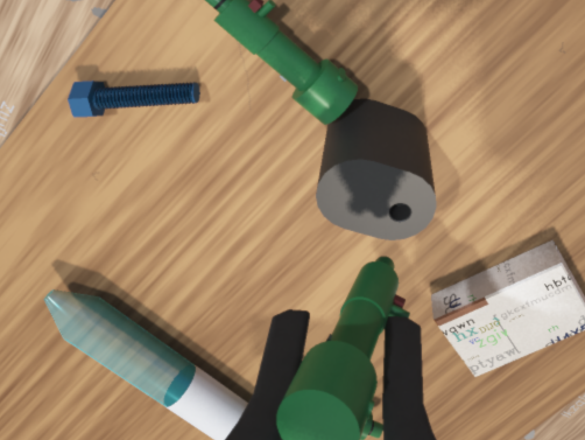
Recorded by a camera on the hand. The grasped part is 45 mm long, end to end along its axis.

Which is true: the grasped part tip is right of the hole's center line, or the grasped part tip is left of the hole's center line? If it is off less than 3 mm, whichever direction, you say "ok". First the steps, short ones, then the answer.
Tip at (384, 264), hole at (400, 212)
Gap along the axis ≈ 11.5 mm
Pushed straight in, it lands at (384, 231)
Its miss has a component of 15.9 px left
Scale that way ≈ 3.95 px/mm
Offset = 15.9 / 3.95 = 4.0 mm
Final answer: left

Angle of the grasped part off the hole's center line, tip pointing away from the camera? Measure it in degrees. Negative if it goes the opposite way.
+11

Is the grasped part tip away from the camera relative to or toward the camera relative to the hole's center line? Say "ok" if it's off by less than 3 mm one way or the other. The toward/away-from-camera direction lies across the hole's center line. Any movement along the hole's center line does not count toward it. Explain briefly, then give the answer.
Tip at (384, 264), hole at (400, 212)
Gap along the axis ≈ 11.5 mm
Pushed straight in, it lands at (384, 231)
Its miss has a component of 17.9 px away from the camera
Scale that way ≈ 3.18 px/mm
Offset = 17.9 / 3.18 = 5.6 mm
Final answer: away

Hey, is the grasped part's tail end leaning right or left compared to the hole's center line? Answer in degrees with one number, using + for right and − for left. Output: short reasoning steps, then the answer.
Tip at (384, 264)
30 mm back along its center line: (346, 357)
If it were straight, that would be at (385, 382)
The difference has a component of 38.0 px left
At about 5.37 px/mm, that's 38.0 / 5.37 = 7.1 mm
Its tail end leans asin(7.1 / 30) = 14° that way, so its tip points right
Final answer: -14

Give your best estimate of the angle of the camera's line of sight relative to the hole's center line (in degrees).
39

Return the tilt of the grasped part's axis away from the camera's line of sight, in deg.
35
